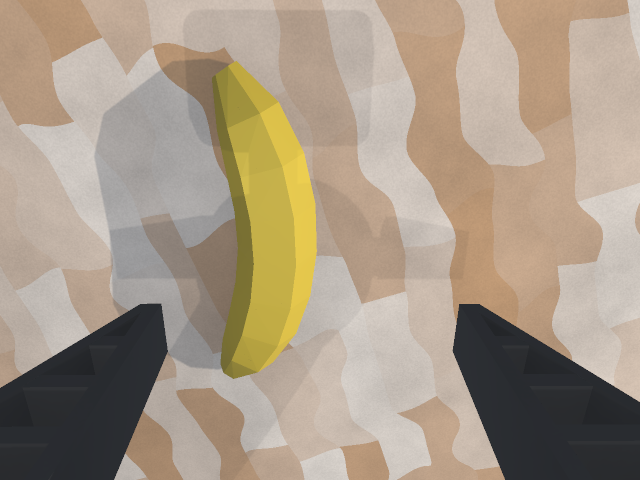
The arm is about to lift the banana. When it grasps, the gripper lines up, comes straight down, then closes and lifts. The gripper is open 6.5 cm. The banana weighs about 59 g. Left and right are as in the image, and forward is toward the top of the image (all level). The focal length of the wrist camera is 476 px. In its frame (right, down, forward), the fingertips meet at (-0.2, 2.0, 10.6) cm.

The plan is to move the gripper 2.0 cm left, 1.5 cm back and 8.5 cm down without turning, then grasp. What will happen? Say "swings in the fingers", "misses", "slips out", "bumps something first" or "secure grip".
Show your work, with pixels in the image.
Open fingertips: (180, 240) and (343, 240)
Their height above the table: 0.8 cm
Way in: clear.
The fingers overlap it by 1.9 cm from their tips.
Width at the pads: 3.1 cm
Once gripped, the pads press on it head-on.
Weight: about 59 g
Center of mass: (265, 248), 0.5 cm horizontally from the middle of where it's gripped
The pads can hold that.
Answer: secure grip
